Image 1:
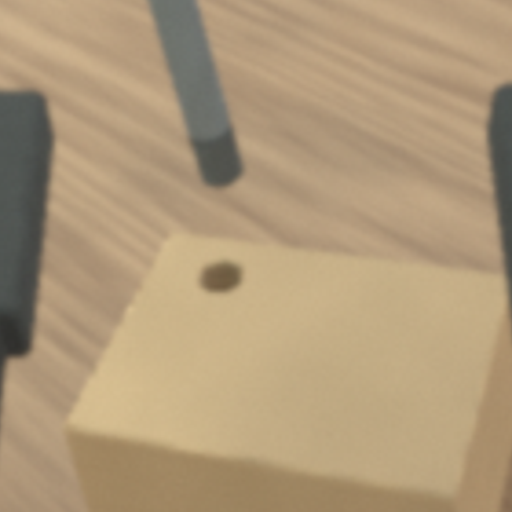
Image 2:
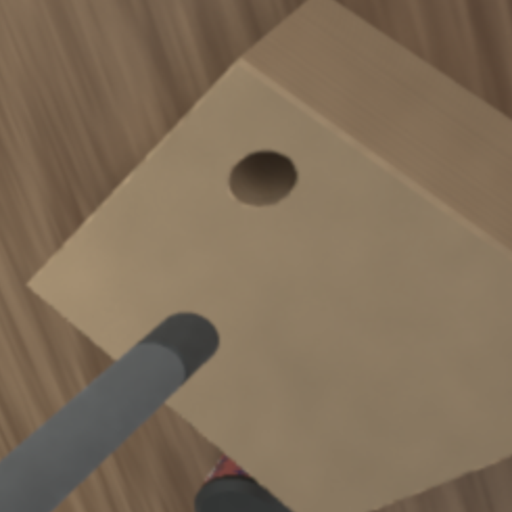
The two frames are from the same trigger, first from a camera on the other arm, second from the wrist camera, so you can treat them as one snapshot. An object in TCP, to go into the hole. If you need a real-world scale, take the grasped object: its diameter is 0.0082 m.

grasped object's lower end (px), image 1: (223, 177)
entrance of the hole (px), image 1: (221, 276)
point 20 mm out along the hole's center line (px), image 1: (206, 200)
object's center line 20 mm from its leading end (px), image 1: (198, 88)
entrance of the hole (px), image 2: (261, 180)
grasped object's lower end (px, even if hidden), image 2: (190, 335)
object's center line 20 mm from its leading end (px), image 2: (122, 397)
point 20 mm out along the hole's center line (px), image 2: (214, 230)
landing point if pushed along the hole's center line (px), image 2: (265, 243)
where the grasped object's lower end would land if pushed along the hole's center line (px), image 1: (248, 306)
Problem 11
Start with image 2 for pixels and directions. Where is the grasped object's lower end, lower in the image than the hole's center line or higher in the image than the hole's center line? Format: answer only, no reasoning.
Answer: lower
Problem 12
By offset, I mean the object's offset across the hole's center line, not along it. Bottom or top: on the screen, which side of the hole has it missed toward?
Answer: bottom
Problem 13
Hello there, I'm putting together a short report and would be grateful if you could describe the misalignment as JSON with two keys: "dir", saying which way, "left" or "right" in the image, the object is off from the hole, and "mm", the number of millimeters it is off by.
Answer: {"dir": "right", "mm": 6}
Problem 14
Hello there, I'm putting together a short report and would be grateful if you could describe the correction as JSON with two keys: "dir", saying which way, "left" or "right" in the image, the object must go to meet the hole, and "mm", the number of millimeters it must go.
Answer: {"dir": "left", "mm": 6}
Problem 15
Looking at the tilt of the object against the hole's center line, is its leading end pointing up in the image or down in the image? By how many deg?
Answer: 1 deg down
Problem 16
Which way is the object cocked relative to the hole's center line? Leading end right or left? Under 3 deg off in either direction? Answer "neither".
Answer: right
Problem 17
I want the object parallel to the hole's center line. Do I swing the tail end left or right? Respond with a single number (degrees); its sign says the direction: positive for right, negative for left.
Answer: 5
